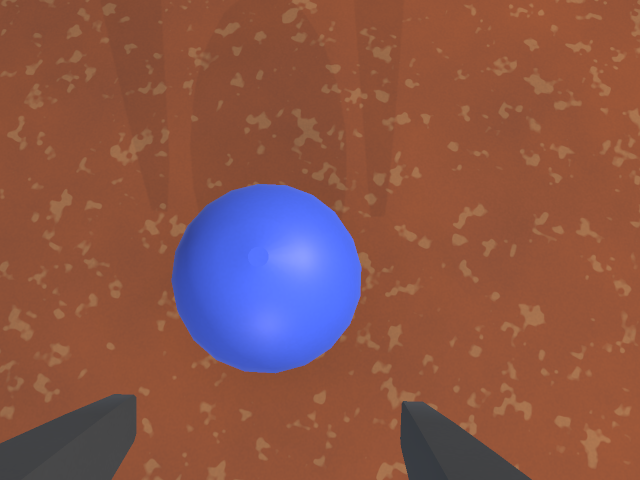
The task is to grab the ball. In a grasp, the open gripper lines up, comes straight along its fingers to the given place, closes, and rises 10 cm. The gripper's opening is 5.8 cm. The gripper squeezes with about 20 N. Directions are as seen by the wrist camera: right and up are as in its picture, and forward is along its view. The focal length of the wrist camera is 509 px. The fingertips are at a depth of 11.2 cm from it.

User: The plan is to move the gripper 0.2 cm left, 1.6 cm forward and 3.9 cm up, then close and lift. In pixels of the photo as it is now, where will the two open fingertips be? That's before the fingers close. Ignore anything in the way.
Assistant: (150, 237) and (381, 242)

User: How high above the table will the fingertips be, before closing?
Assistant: 2.7 cm

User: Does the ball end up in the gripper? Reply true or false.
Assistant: true

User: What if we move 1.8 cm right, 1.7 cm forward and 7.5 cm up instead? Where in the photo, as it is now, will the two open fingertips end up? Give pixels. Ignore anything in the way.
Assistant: (233, 96) and (463, 102)
